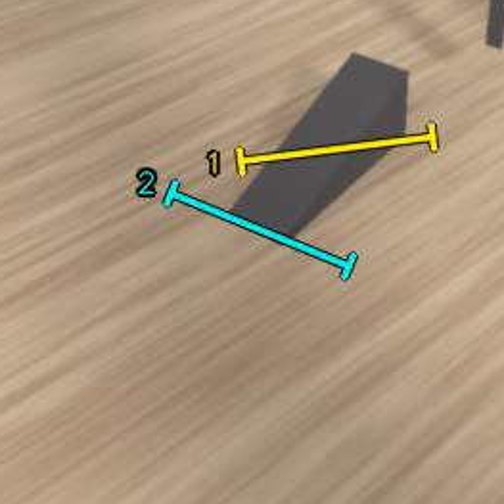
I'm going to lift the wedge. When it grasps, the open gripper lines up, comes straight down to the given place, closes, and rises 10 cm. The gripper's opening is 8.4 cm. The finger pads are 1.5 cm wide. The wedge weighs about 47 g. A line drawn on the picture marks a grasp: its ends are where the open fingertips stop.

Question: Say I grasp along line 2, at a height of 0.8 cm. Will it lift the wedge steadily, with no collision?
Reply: No.
